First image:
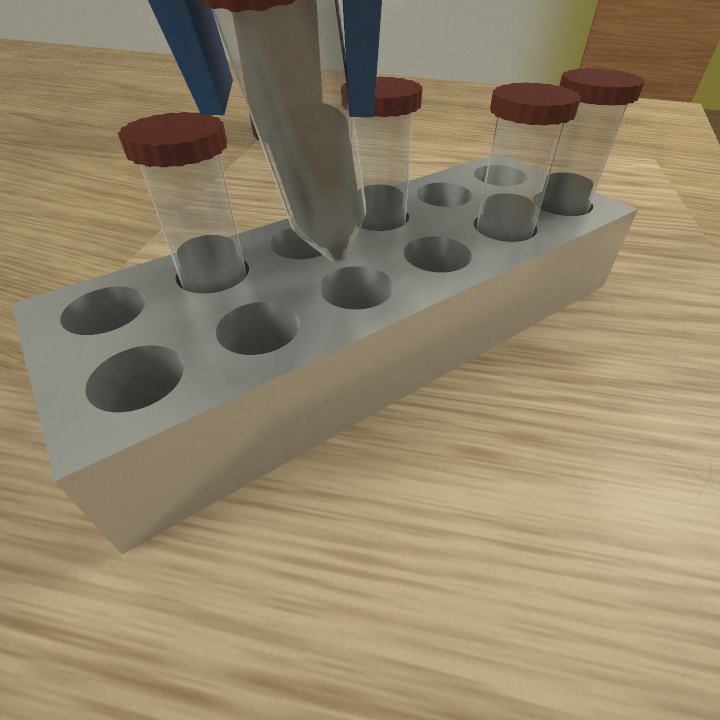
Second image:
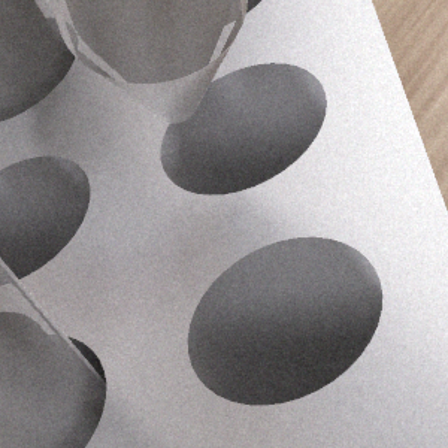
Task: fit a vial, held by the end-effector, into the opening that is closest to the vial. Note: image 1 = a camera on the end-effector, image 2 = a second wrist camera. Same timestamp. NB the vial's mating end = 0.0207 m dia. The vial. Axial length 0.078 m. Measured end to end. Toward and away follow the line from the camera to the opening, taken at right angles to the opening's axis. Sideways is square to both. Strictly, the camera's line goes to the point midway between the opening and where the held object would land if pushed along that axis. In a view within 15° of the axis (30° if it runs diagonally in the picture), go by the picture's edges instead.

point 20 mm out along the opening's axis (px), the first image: (355, 226)
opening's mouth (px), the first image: (356, 286)
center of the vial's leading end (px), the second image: (175, 105)
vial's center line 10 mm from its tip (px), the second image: (163, 53)
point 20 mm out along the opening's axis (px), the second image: (178, 1)
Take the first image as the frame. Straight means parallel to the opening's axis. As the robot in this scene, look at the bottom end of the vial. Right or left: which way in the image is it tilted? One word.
right
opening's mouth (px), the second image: (241, 126)
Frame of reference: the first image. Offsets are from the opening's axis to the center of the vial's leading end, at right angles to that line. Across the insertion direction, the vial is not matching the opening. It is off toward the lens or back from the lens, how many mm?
Back from the lens, 3.4 mm.
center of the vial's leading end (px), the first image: (338, 256)
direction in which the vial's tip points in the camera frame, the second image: [0.06, 0.33, 0.94]
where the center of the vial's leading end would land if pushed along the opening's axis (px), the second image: (204, 156)
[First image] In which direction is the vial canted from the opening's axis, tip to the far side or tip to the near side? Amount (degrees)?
21° to the far side
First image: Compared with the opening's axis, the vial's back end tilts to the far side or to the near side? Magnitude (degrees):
21° to the near side
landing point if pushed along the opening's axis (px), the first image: (339, 280)
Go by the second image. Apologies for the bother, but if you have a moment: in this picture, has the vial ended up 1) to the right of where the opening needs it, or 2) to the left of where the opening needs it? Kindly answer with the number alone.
2
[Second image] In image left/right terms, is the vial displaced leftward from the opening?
Yes
